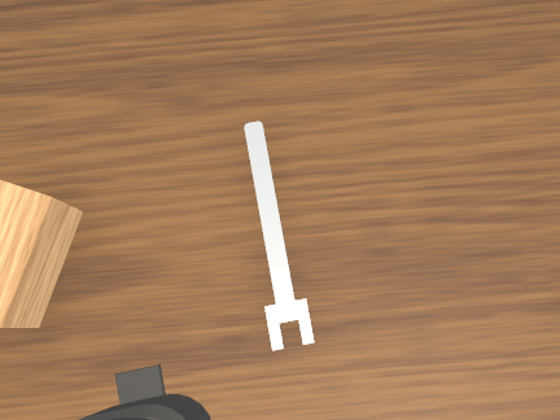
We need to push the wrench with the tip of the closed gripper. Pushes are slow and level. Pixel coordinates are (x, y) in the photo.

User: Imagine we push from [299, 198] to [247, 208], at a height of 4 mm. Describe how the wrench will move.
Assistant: It slides, and turns counterclockwise by about 20° (seen from above).
